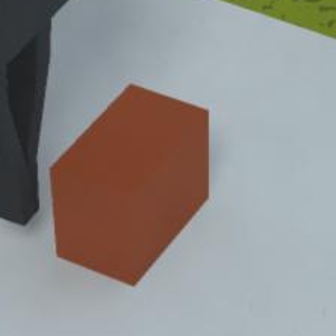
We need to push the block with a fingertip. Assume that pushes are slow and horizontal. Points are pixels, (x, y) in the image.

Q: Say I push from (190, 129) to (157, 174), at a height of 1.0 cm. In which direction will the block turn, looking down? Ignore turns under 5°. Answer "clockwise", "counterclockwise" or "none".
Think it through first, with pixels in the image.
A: In the image, it goes mostly down.
The center of mass is at (132, 183). Projected to the push's height, it's at (133, 210).
The push's line passes through the center of mass.
Pushing down, through the center of mass, slides it with almost no turn.
Answer: none
